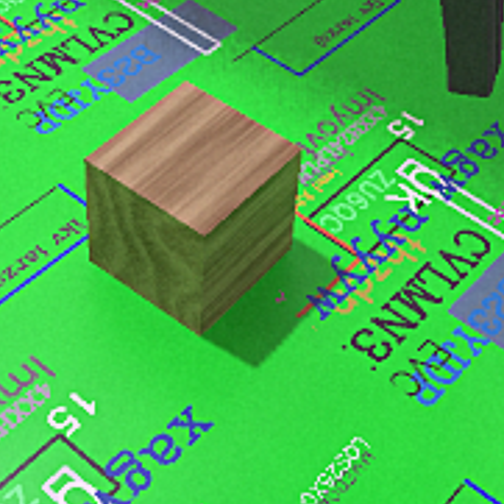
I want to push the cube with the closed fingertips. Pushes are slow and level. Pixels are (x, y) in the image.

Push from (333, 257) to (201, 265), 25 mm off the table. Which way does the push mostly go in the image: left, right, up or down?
left

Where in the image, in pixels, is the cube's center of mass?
(192, 206)

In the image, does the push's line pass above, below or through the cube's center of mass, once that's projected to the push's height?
Below it

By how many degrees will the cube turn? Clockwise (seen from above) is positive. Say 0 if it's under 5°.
24
